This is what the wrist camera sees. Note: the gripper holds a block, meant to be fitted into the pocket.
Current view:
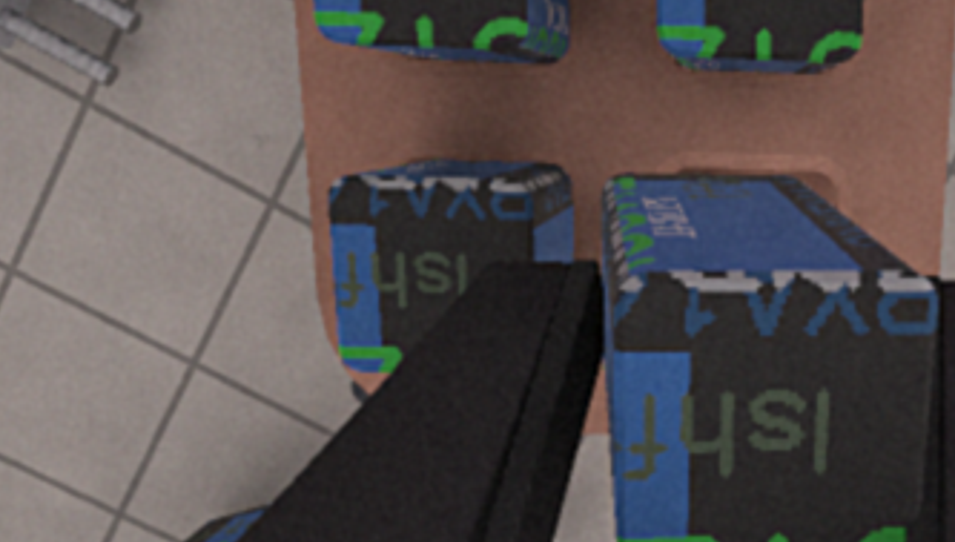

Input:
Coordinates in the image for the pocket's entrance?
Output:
(750, 254)
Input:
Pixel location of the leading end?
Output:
(705, 276)
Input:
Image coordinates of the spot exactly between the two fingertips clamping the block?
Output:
(757, 297)
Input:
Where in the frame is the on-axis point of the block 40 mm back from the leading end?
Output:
(765, 404)
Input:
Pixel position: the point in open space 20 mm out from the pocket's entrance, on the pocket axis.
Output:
(753, 277)
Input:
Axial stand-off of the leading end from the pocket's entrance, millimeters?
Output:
Can't tell exactly when looking along the axis: about 28 to 44 mm. A side view would settle it.
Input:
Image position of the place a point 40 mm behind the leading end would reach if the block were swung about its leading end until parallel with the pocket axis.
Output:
(692, 362)
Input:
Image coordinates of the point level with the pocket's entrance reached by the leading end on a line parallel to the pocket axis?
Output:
(711, 241)
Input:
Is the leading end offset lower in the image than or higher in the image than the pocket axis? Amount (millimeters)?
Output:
Higher, 1.9 mm
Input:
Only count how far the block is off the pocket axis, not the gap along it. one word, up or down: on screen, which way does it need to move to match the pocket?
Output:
down
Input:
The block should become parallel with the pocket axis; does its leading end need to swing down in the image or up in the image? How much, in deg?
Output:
Down, 5°
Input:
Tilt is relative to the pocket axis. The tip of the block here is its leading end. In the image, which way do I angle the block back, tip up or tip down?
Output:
Tip down
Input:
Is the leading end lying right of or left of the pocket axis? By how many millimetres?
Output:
Left, 5.2 mm
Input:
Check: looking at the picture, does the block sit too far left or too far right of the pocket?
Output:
Too far left
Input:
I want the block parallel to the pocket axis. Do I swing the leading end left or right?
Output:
Right
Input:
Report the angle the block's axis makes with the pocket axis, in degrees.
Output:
9°
